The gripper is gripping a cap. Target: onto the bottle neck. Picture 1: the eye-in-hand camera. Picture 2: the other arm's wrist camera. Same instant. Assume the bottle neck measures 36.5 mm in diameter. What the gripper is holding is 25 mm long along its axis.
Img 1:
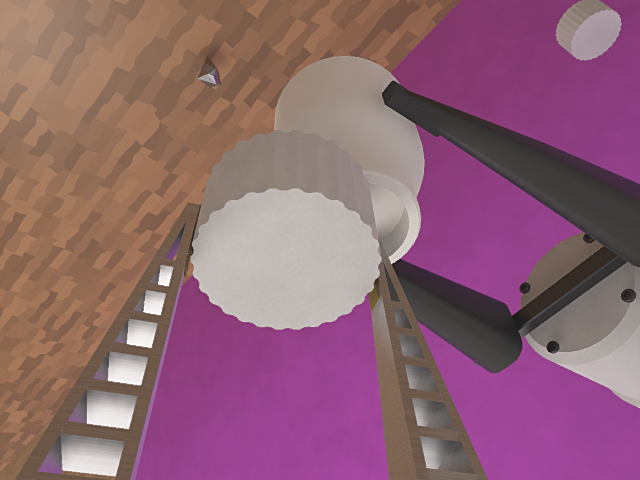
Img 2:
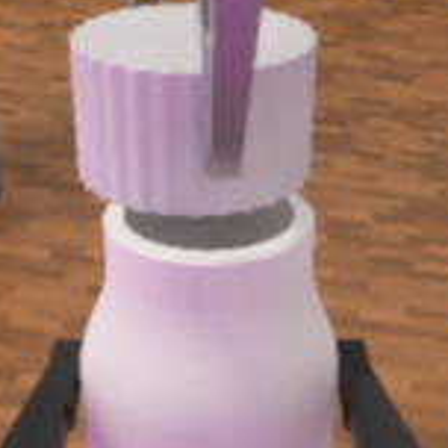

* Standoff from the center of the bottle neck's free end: 0.1 mm
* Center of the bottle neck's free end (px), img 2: (209, 212)
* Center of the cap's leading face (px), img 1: (288, 203)
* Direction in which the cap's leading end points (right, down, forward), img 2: [0.00, 0.83, 0.55]

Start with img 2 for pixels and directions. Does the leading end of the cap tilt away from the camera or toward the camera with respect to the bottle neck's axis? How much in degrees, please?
0.0 degrees
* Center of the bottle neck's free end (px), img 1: (354, 228)
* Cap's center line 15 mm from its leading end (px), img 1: (287, 240)
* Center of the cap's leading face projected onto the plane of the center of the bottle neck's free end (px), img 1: (288, 203)

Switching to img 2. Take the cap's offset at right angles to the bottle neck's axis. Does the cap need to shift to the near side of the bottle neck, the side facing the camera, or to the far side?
near
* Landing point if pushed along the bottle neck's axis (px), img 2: (194, 168)
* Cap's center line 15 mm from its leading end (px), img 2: (193, 89)
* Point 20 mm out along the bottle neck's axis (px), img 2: (208, 99)
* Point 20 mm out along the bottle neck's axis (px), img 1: (360, 278)
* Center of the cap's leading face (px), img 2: (194, 167)
